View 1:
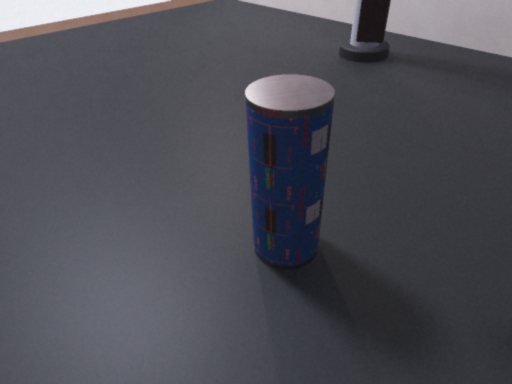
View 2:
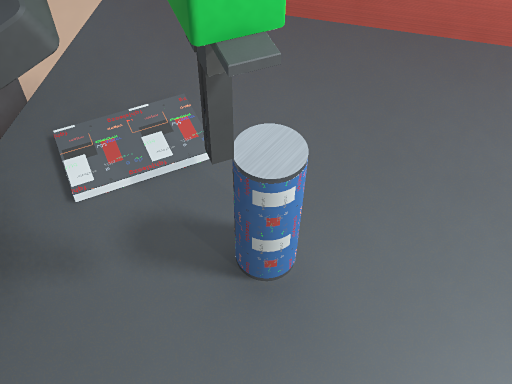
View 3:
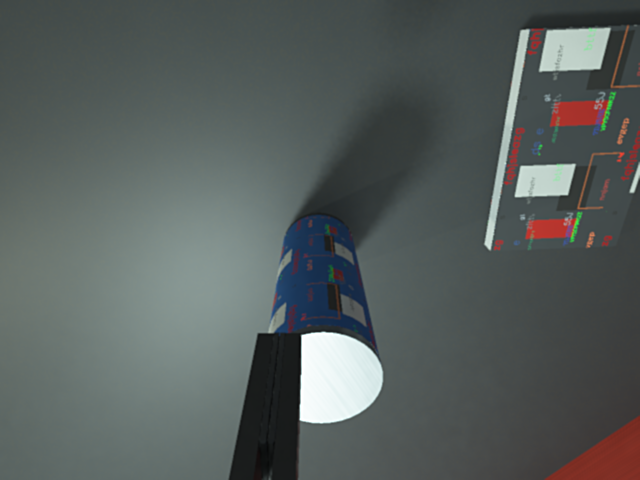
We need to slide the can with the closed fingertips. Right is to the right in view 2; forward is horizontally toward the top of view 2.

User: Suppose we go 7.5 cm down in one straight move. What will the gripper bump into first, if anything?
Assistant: Nothing
